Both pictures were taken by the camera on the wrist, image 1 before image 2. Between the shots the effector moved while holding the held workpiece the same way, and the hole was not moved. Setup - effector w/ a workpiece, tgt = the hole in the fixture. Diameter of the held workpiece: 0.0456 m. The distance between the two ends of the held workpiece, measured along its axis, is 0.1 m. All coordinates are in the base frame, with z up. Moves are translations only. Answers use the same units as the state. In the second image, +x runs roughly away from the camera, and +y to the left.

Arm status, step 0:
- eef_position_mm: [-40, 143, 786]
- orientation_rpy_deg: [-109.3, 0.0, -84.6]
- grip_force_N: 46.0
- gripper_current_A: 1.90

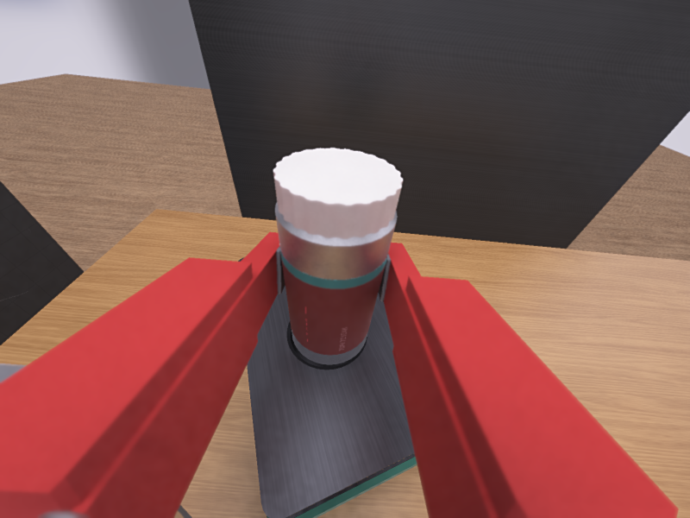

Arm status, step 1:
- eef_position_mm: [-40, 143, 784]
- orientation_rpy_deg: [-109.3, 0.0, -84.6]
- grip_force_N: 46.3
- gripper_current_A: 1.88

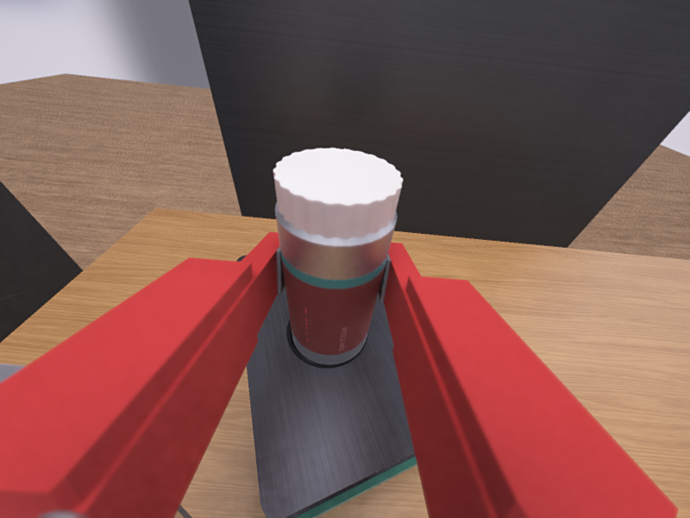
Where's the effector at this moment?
[-40, 143, 784]
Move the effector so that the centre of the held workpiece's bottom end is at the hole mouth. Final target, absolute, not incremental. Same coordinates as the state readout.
[-38, 145, 782]
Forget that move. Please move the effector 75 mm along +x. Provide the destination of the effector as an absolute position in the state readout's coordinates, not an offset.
[35, 143, 784]
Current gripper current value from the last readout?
1.88 A
